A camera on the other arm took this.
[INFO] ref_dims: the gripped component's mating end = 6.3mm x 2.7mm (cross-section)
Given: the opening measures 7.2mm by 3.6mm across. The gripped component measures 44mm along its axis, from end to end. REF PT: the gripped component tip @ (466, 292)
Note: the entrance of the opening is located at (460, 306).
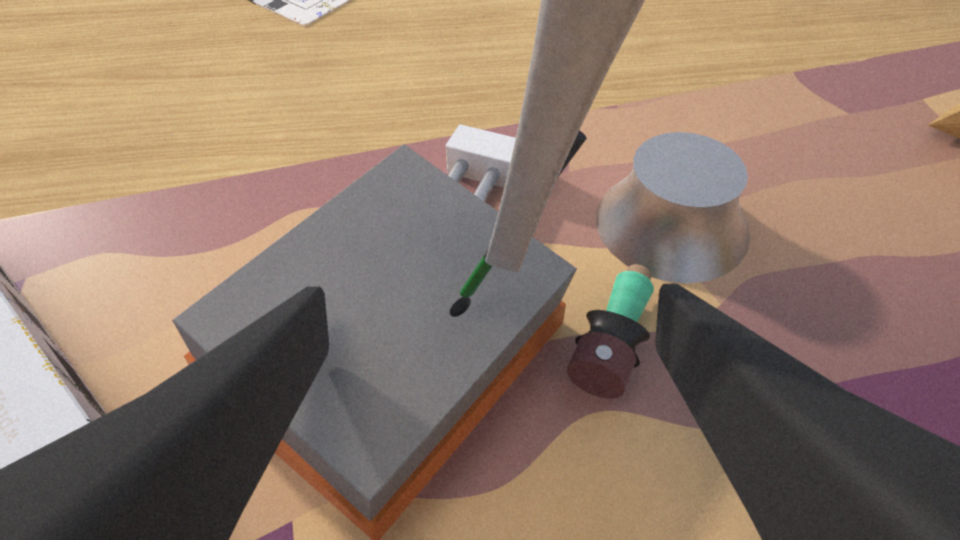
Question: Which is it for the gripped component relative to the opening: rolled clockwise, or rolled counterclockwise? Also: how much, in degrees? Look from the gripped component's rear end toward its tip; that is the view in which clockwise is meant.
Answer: clockwise, 1 degree
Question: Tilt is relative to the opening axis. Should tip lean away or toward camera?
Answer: away
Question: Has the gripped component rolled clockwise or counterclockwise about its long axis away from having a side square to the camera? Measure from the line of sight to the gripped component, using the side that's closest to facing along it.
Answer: clockwise
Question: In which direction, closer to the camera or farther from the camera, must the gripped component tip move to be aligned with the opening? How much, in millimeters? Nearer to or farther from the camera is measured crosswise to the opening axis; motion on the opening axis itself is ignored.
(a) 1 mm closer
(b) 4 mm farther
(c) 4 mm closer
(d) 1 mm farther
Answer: d
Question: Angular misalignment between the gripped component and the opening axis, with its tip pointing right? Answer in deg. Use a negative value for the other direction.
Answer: -18
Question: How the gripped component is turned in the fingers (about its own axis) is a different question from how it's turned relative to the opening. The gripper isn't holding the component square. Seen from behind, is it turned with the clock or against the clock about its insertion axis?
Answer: It's turned with the clock.
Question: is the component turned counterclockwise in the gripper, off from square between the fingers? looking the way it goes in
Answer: no
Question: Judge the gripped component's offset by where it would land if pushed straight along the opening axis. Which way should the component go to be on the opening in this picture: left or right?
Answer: left
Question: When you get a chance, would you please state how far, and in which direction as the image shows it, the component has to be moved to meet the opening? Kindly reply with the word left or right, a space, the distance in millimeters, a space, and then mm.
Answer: left 1 mm
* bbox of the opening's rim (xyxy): [449, 296, 471, 317]
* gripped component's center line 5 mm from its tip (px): (477, 276)
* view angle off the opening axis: 30 degrees
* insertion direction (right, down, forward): [-0.14, 0.53, 0.83]
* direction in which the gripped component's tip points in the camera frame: [-0.50, 0.75, 0.44]
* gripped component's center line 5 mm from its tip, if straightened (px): (469, 281)
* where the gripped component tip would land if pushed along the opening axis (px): (462, 311)
